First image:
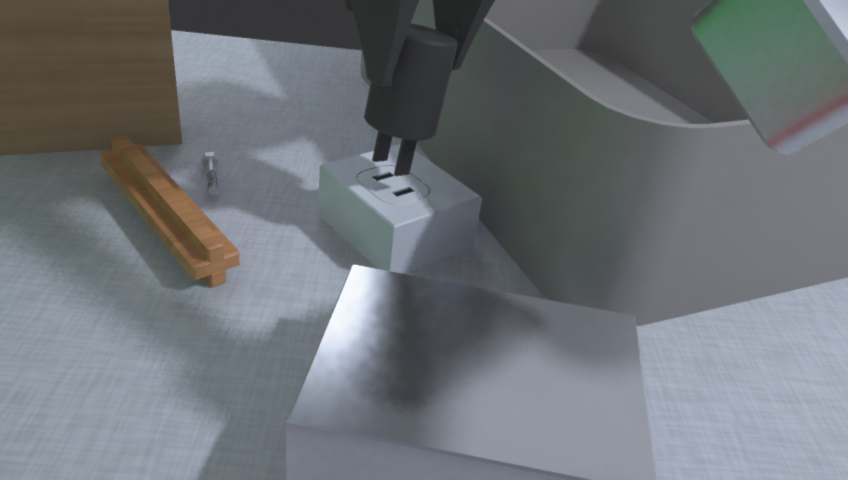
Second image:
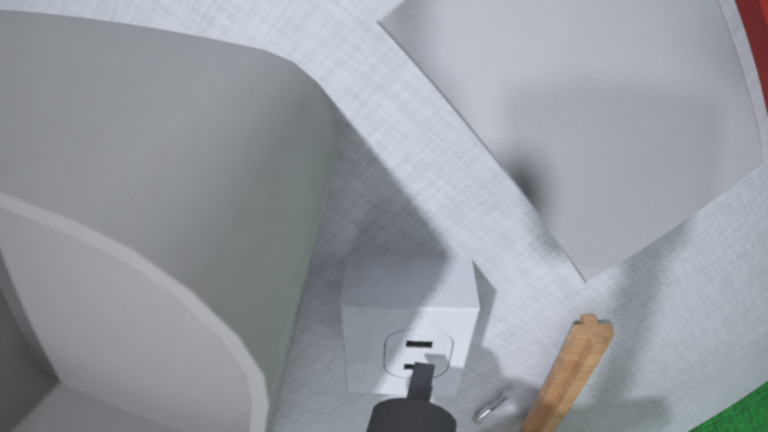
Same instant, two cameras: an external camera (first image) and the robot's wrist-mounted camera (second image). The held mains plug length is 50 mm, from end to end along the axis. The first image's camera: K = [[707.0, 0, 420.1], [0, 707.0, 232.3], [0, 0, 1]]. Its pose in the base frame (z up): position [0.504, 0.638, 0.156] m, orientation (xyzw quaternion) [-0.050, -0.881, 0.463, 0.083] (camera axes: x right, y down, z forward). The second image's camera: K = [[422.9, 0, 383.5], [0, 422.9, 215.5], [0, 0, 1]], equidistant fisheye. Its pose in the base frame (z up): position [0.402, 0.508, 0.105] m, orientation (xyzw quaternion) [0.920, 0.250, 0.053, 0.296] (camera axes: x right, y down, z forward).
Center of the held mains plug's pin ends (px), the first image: (390, 168)
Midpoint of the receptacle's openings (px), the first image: (393, 183)
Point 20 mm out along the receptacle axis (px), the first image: (397, 135)
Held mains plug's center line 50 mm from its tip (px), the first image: (420, 31)
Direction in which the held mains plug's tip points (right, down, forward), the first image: [-0.22, 0.88, 0.43]
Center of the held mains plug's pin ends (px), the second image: (424, 374)
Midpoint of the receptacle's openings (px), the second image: (417, 356)
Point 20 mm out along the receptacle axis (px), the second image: (417, 409)
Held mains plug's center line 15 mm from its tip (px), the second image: (415, 415)
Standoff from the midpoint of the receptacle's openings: 7 mm
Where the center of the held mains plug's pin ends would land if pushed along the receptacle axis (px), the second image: (424, 356)
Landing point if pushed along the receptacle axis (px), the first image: (388, 185)

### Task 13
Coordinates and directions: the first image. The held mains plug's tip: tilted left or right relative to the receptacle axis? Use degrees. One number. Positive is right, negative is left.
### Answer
-7.1

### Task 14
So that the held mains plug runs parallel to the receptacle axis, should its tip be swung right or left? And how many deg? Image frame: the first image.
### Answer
Right, 7.1°

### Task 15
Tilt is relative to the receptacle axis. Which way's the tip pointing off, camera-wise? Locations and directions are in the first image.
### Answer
Toward the camera.

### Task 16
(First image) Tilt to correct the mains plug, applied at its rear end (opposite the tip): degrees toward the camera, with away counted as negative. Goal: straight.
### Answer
7.9°

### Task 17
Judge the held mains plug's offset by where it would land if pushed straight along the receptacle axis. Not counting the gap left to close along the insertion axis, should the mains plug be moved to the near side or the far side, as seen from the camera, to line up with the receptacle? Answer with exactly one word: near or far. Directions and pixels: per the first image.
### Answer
far

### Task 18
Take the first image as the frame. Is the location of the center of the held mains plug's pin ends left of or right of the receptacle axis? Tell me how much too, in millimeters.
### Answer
Left, 2 mm

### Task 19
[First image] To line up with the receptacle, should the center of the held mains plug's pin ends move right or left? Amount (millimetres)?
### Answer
Right, 2 mm
